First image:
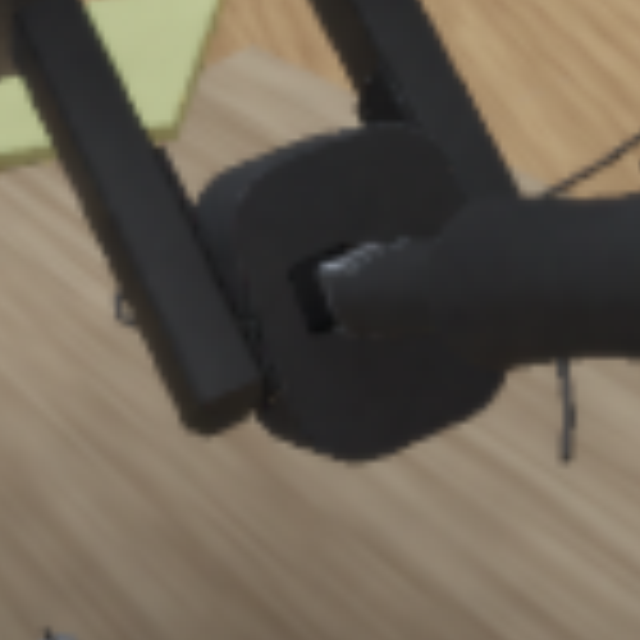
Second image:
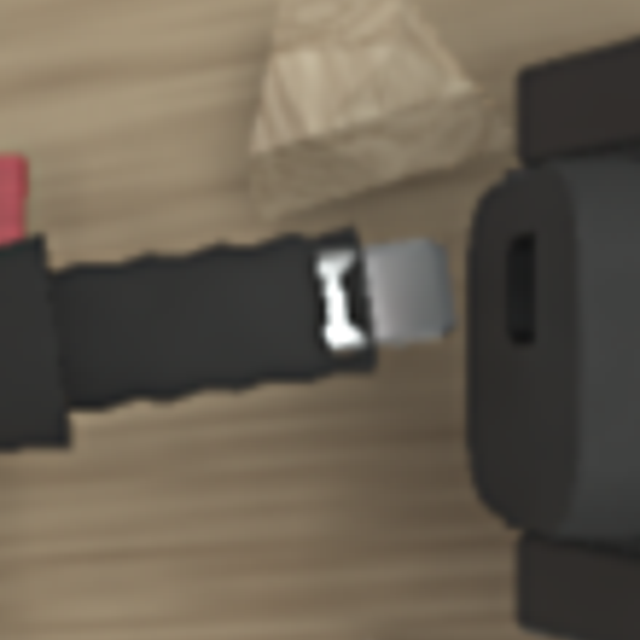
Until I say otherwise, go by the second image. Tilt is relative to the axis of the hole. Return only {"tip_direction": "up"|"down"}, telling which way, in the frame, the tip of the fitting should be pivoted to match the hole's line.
{"tip_direction": "down"}
